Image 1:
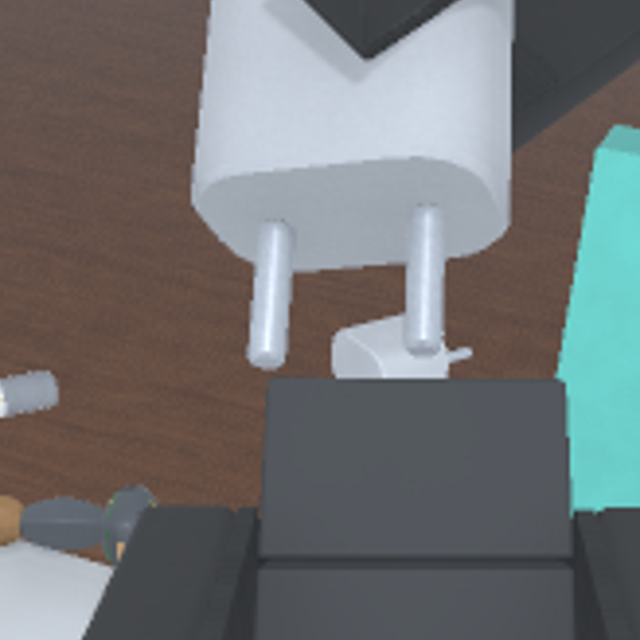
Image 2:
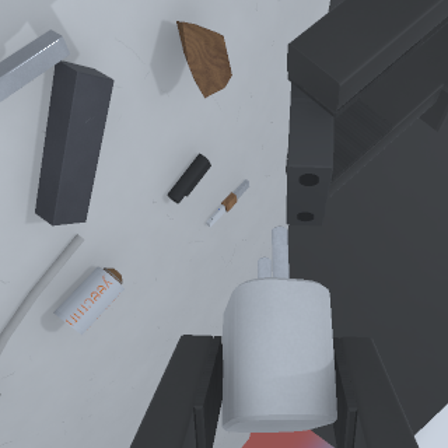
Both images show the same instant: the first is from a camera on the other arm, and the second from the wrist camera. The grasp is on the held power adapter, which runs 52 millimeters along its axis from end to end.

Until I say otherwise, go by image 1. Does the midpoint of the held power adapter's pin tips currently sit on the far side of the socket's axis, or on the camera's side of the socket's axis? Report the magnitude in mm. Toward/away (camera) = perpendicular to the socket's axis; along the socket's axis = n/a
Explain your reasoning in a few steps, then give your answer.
Image 1: leading end at (343, 357), socket at (416, 401)
Image 2: leading end at (271, 245), socket at (307, 199)
Let g be the gap along the axis, d the offset away from image 1's camera, and s the offset to the right in image 1
s ≈ -8.2 mm
In image 1 it looks 5.0 mm out along the axis: 0.9 g - 0.44 d - 0.02 s = 5.0
In image 2 it looks -10.0 mm across the axis (right is positive): -1.0 d = -10.0
Solving: g = 10.3 mm, d = 10.0 mm
Answer: 10.0 mm to the far side
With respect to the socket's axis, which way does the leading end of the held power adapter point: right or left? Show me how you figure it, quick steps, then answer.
Leading end at (343, 357)
30 mm back along its center line: (356, 134)
If it were straight, that would be at (349, 145)
The difference has a component of 7.2 px right
At about 8.05 px/mm, that's 7.2 / 8.05 = 0.9 mm
Its rear end leans asin(0.9 / 30) = 2° that way, so its leading end points left
Answer: left
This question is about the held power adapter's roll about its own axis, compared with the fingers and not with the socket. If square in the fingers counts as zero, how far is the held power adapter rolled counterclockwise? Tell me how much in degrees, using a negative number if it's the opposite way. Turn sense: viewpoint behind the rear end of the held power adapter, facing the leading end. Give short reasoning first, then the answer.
Across its leading end, its midline runs from (249, 364) to (440, 350)
Square in the fingers, that would run from (243, 354) to (442, 360)
So it's rolled about 14° clockwise
Answer: -14
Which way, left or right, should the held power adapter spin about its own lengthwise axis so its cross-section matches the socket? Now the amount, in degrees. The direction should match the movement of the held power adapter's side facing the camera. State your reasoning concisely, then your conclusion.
Across its leading end, its midline runs from (249, 364) to (440, 350)
Matched to the socket, that would run from (243, 354) to (442, 361)
So it's rolled about 15° left
Answer: 15 degrees right
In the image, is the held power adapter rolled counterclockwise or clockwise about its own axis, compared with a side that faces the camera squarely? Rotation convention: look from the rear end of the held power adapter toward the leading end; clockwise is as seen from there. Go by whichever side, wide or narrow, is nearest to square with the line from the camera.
clockwise
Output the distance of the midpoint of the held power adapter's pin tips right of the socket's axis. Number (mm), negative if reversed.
-8.2
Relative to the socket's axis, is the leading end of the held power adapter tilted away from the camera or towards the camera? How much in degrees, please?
4 degrees away
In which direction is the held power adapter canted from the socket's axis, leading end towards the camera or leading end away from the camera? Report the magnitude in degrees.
4 degrees away
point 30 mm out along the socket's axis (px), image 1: (417, 166)
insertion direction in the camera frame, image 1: [0.01, 0.92, -0.39]
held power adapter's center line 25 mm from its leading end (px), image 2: (273, 326)
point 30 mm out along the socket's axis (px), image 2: (303, 300)
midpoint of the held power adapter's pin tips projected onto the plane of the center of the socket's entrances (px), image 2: (273, 214)
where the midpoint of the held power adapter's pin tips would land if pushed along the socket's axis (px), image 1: (340, 438)
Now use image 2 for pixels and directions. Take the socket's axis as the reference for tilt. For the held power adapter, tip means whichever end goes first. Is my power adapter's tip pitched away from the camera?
Yes.
